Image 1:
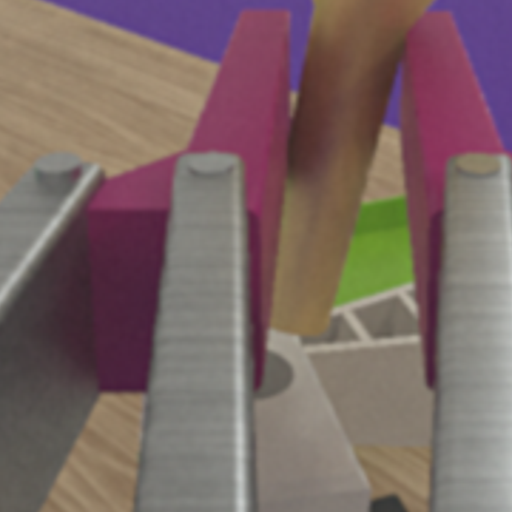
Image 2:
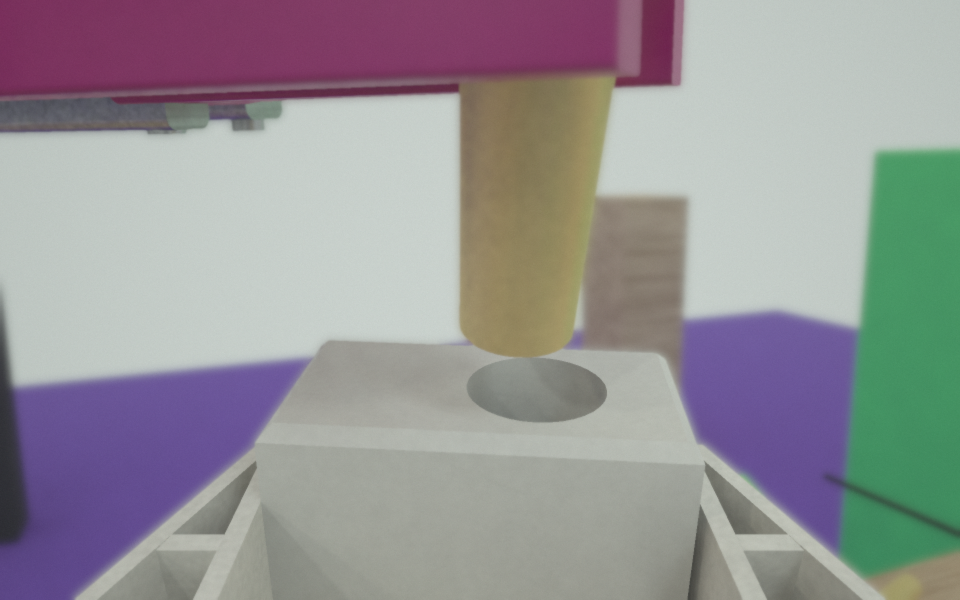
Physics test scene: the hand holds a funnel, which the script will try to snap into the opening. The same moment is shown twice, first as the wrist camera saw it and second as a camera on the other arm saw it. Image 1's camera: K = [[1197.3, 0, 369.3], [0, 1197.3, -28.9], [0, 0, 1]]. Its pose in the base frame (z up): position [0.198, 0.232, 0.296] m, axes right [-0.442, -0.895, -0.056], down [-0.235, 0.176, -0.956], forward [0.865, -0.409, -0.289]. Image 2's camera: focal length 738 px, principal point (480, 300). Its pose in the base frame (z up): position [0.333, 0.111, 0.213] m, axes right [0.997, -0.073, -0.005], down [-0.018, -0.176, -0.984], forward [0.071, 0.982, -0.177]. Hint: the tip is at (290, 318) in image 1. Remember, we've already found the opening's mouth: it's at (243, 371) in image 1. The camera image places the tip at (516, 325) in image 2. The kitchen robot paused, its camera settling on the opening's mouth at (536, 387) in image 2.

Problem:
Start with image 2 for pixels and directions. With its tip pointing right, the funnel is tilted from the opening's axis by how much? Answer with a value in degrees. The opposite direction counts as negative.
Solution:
-3
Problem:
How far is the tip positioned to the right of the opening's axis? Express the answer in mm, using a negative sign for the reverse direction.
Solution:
-2.3
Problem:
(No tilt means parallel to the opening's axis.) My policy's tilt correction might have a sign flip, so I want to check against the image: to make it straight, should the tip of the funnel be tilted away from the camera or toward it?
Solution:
The tip should be tilted toward the camera.
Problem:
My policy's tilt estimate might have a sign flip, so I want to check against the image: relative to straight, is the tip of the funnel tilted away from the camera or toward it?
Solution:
The tip is tilted away from the camera.
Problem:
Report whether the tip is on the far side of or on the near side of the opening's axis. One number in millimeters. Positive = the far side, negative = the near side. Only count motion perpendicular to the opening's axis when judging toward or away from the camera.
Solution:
-5.8
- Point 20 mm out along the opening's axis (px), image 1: (255, 245)
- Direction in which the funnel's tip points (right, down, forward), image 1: [-0.23, 0.97, 0.11]
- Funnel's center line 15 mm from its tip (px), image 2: (528, 176)
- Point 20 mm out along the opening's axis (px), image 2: (543, 204)
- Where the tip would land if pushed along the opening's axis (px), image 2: (513, 412)
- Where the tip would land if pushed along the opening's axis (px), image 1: (284, 376)
